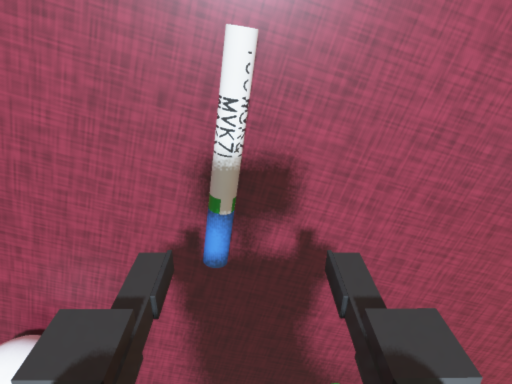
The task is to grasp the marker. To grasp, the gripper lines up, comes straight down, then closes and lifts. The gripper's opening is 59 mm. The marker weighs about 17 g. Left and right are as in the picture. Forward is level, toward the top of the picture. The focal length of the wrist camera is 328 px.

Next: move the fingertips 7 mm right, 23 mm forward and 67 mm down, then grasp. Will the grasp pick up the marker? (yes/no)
no

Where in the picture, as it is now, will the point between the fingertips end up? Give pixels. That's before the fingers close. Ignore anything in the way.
(261, 148)

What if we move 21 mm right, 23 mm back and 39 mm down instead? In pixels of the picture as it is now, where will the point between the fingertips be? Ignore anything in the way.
(290, 248)

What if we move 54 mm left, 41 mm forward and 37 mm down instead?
(125, 131)

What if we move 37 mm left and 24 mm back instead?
(160, 306)

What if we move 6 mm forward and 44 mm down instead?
(250, 194)

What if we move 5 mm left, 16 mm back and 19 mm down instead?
(238, 261)

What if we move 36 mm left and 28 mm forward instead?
(147, 194)

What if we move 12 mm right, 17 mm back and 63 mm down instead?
(271, 215)
